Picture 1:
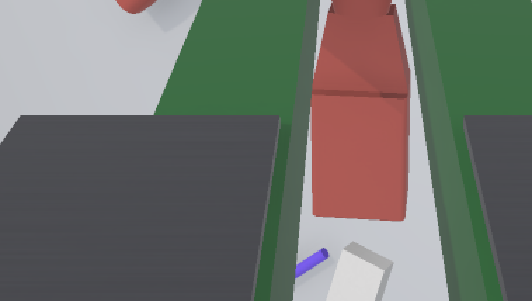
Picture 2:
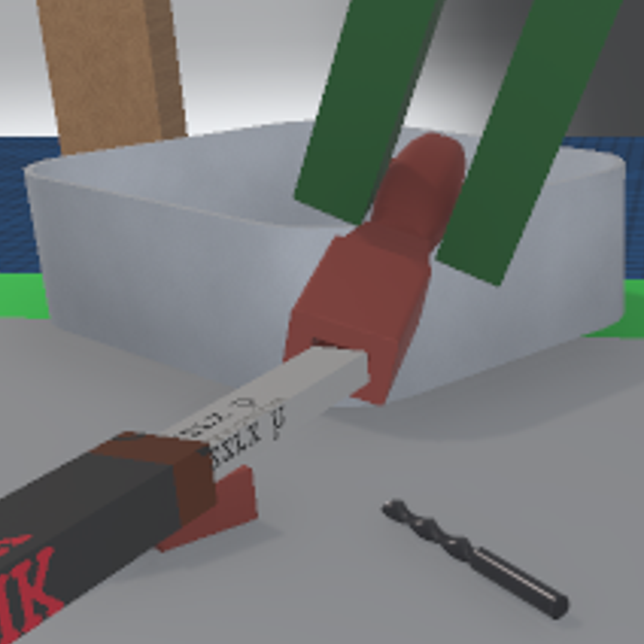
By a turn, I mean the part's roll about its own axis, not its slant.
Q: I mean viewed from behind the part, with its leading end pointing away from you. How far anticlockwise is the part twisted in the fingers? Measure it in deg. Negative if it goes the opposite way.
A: -6
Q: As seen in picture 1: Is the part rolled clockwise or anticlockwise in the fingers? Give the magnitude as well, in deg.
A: clockwise, 6°
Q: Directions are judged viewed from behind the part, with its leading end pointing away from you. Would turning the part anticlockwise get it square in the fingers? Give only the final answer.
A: yes
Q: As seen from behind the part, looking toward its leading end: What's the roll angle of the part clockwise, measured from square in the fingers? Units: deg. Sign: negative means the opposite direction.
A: 6
